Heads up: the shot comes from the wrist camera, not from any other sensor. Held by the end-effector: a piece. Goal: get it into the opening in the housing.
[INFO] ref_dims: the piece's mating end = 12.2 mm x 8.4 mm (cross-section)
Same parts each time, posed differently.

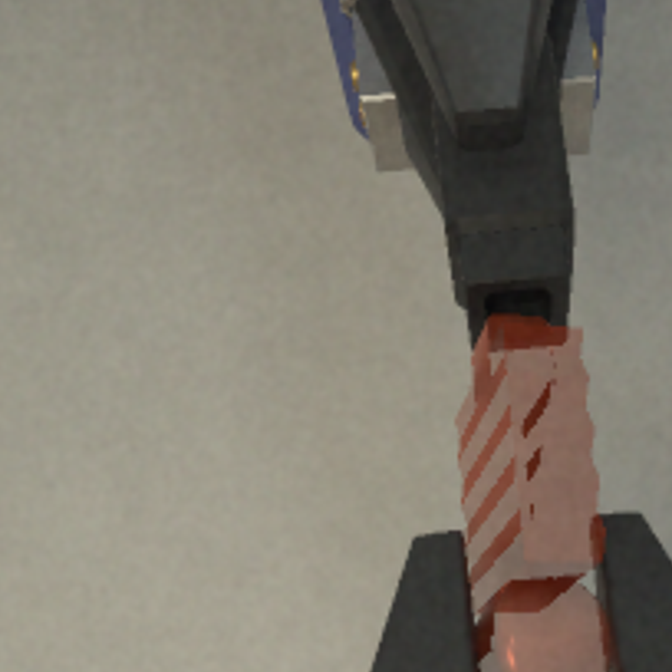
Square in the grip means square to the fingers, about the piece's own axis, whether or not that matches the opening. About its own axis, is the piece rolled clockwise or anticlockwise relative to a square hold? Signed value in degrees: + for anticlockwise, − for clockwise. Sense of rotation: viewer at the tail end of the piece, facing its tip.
-16
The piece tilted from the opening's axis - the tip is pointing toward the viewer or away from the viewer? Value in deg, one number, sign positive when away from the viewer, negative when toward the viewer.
-2
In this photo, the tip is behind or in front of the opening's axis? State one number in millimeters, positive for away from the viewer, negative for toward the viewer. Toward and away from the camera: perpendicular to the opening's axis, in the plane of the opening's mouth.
-0.3
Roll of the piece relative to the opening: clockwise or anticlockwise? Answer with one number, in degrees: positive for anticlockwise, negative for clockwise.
-16
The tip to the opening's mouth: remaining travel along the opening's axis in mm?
3.1 mm

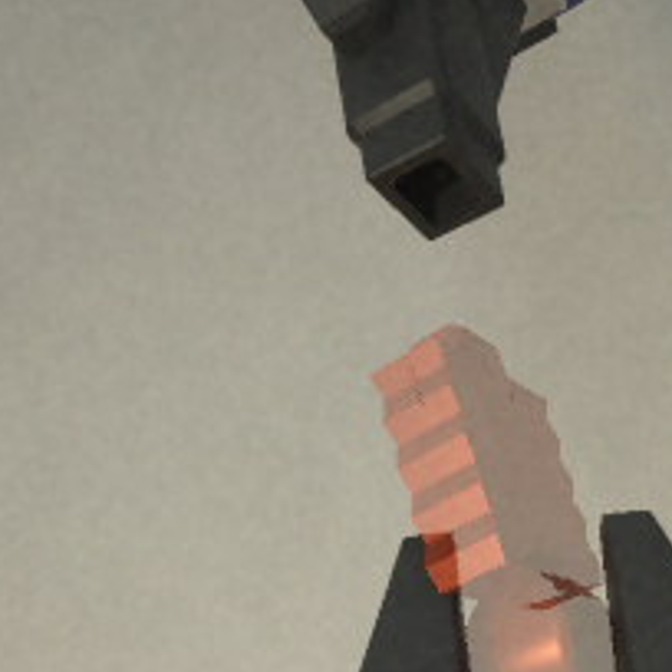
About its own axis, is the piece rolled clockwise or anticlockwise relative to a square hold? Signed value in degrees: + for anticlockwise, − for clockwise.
+30
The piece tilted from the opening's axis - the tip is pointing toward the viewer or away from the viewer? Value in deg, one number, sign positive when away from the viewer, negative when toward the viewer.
-1
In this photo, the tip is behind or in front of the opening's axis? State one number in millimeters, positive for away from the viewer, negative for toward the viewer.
-3.9
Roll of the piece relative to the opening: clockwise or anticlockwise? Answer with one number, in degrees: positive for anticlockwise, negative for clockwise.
+4
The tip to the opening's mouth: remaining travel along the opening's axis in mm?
27.0 mm

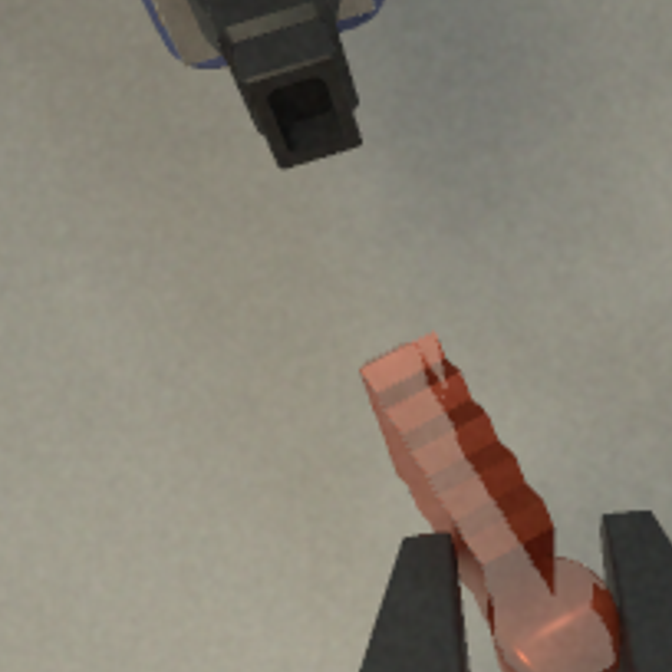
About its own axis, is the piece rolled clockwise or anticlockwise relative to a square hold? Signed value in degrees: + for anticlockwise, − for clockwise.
+1
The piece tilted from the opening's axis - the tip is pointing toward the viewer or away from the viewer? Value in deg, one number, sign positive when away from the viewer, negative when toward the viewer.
+2
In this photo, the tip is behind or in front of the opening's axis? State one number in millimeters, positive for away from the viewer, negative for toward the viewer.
-1.9
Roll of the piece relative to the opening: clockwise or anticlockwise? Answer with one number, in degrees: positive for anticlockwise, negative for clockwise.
-3
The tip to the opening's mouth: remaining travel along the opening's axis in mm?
46.2 mm

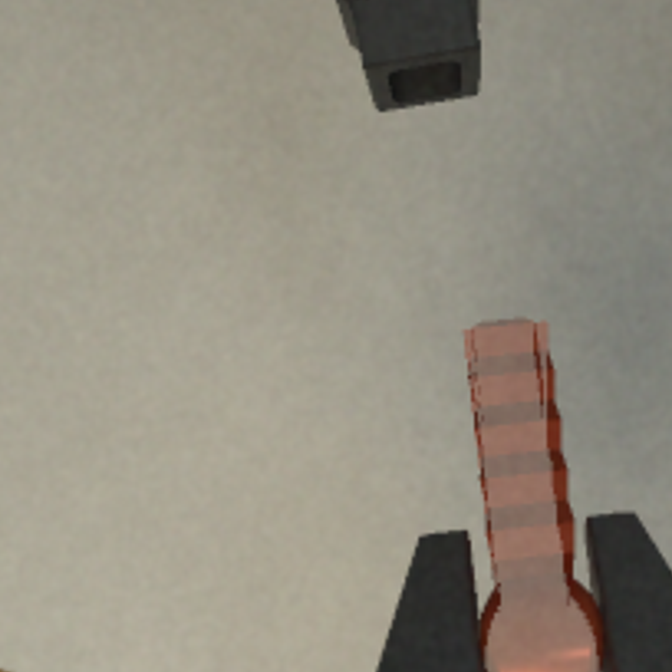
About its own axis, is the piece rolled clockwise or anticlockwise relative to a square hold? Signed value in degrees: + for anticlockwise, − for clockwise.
0
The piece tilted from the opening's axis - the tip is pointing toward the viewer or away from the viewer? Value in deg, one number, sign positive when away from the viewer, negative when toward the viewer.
+28
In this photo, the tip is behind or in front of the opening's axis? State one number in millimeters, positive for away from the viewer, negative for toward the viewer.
+4.1
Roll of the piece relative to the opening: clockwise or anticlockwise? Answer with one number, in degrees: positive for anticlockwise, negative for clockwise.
0
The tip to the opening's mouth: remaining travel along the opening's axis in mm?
31.2 mm

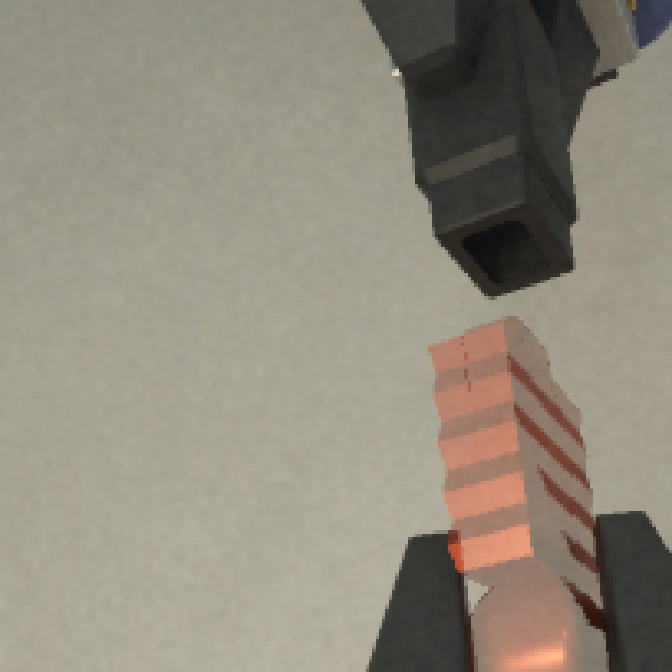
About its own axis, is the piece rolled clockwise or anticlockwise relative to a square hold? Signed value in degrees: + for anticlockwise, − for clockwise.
+22
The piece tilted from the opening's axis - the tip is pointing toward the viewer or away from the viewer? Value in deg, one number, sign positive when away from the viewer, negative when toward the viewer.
+1
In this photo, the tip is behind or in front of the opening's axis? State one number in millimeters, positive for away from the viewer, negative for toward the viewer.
+3.6
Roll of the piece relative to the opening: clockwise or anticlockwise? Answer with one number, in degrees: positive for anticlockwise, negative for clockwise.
0
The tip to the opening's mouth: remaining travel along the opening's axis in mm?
10.8 mm

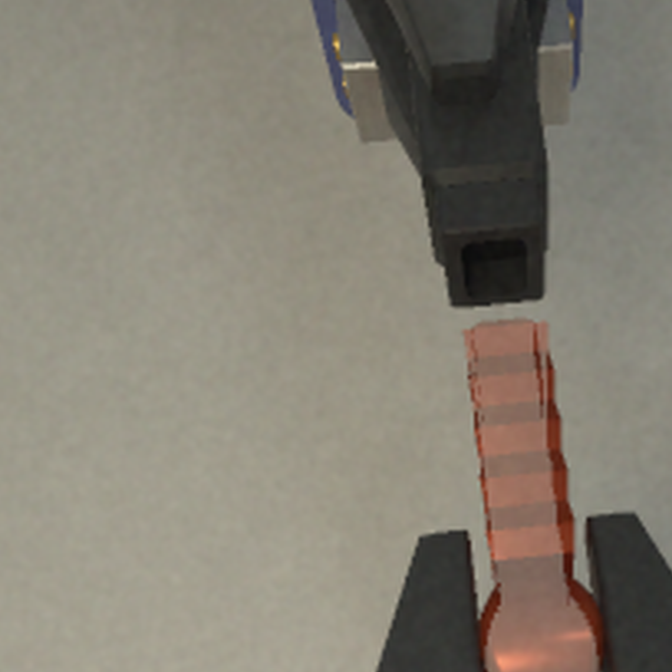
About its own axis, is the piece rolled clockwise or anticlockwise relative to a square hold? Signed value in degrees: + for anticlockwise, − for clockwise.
0
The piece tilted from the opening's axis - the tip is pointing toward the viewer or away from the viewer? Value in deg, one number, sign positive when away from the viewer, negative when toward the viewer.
0
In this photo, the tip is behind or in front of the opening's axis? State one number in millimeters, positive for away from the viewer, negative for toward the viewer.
0.0
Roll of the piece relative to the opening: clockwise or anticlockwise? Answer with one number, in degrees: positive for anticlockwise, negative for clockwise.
0
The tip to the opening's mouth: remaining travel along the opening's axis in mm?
11.3 mm

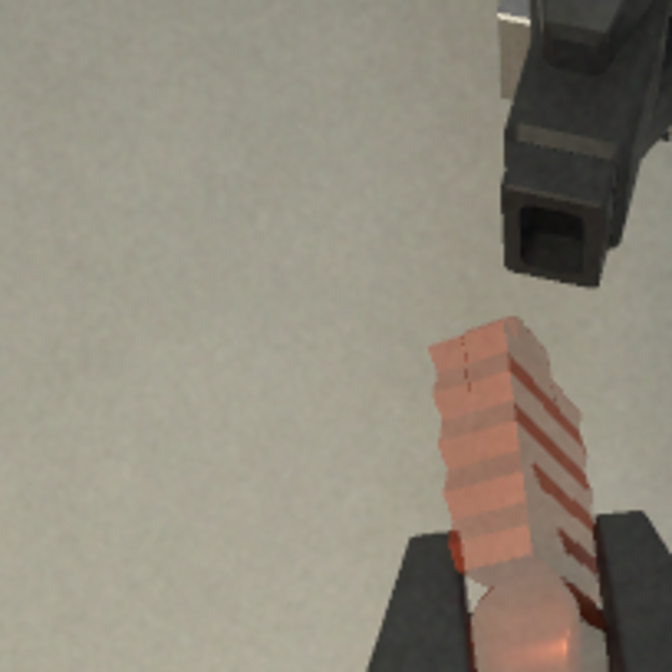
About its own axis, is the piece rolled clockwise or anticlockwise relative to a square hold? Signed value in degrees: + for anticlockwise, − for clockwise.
+22
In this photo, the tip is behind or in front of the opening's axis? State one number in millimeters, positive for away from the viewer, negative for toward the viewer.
+4.5
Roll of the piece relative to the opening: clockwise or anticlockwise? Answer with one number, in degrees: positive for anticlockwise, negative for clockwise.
+22
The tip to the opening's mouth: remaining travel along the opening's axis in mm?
13.8 mm

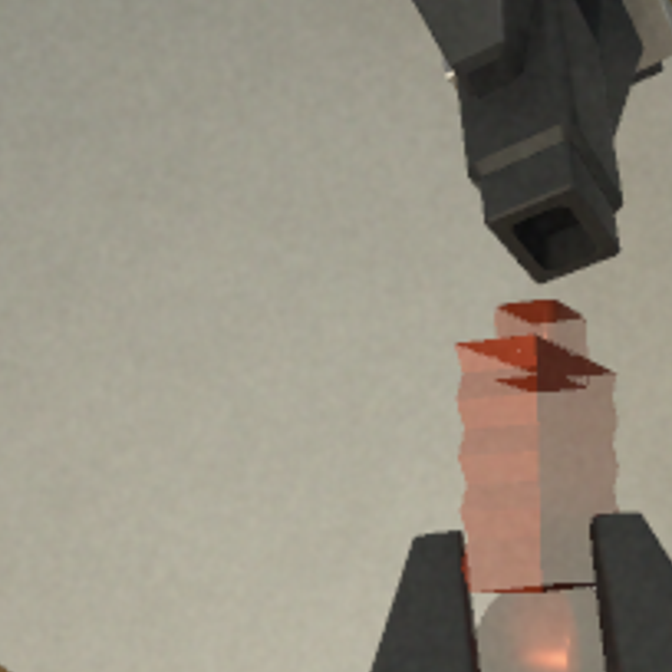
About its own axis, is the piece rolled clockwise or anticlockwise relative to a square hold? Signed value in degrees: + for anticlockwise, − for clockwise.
+26
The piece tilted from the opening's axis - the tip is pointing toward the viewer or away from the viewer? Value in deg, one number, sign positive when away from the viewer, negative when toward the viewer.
-19
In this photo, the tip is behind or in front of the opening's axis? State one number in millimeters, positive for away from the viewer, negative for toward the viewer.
-10.4
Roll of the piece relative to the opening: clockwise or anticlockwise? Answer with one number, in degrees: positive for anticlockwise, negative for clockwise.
0
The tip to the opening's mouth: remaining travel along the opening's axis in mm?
17.3 mm
